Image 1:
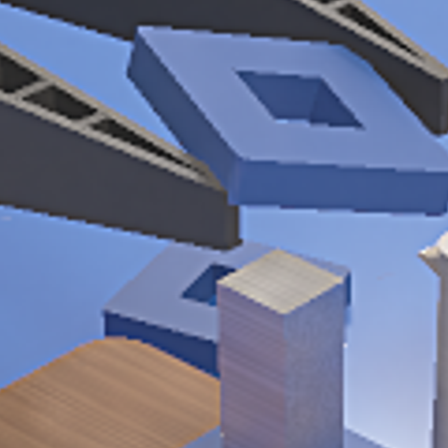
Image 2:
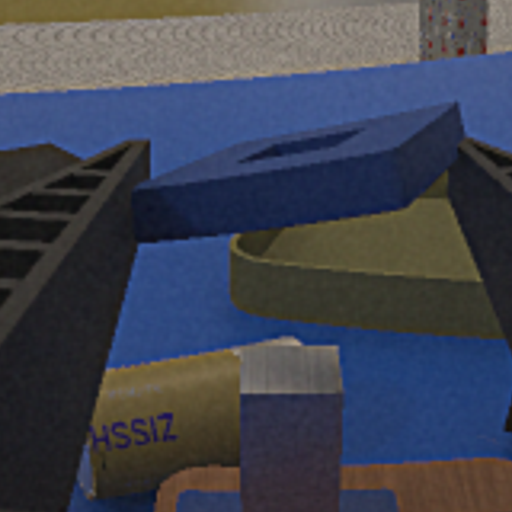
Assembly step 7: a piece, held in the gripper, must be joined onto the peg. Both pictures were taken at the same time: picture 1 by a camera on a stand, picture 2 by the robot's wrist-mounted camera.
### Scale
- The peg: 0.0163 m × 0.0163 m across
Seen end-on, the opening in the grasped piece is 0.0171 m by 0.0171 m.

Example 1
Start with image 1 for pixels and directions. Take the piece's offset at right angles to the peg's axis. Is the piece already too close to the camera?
Yes
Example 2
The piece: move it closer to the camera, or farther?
Farther
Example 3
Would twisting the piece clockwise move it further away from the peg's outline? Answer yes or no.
Yes
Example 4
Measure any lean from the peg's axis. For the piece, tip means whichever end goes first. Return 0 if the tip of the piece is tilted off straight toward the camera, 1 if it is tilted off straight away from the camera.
0
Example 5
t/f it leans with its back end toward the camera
false
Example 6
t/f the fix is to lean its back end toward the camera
true
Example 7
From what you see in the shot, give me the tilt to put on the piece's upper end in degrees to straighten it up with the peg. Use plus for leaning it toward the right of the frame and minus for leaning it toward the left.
-16.2°
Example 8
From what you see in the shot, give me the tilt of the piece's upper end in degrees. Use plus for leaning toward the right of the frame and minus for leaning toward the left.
16.2°
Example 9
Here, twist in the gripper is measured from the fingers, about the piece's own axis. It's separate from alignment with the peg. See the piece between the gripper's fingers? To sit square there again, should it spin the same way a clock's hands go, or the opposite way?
It should spin the opposite way to a clock's hands, by 23.4°.
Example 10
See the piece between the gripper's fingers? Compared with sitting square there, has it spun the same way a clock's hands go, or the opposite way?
It has spun the same way as a clock's hands, by 23.4°.
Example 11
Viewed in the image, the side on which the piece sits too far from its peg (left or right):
Right
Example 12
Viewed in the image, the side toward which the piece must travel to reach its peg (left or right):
Left
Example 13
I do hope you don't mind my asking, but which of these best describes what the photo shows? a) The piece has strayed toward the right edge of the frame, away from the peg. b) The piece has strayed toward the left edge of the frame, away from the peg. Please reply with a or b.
a
